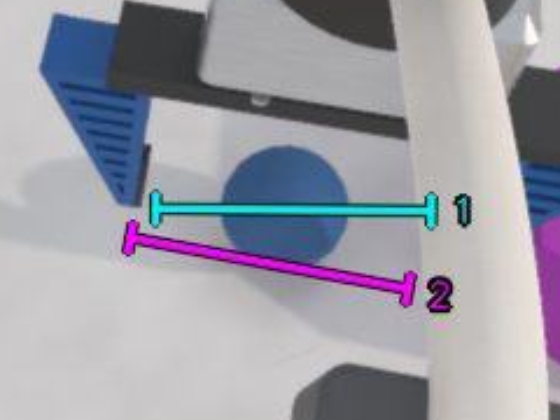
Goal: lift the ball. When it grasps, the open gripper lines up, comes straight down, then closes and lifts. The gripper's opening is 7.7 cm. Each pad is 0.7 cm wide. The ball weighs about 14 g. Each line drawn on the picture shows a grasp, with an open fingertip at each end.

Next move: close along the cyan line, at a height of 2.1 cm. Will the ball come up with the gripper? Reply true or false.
true
